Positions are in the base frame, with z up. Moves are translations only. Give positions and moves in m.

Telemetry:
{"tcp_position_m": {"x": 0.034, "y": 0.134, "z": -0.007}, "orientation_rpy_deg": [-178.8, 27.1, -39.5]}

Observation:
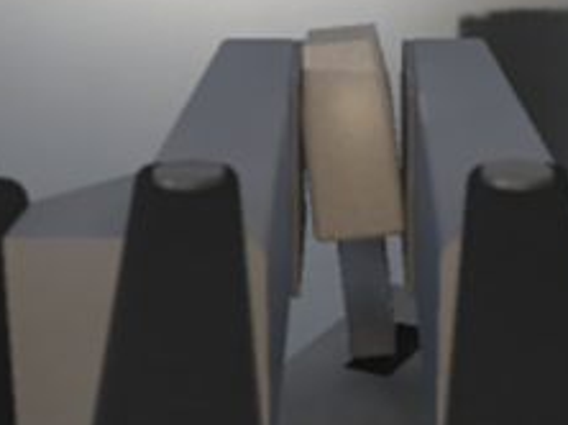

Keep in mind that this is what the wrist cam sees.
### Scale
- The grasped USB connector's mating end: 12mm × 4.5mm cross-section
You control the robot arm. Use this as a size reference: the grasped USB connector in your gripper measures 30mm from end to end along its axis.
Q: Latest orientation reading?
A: [-178.8, 27.1, -39.5]

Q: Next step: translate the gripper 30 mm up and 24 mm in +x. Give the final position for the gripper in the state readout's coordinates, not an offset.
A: {"x": 0.058, "y": 0.134, "z": 0.023}
